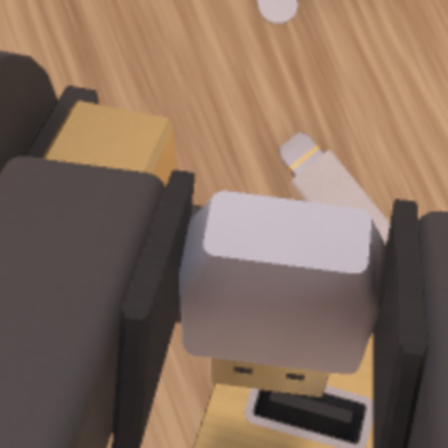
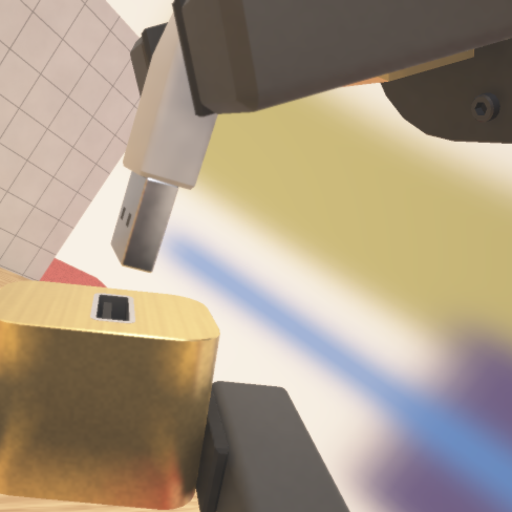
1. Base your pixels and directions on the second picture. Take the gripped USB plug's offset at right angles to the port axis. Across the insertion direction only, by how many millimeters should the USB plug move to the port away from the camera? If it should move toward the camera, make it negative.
+5 mm
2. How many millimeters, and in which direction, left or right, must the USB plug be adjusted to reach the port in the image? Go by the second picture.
2 mm, left
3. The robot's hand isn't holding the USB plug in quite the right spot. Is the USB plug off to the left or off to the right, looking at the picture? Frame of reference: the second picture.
It's off to the right.
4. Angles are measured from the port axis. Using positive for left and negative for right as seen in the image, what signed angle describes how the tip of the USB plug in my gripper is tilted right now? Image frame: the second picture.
10°
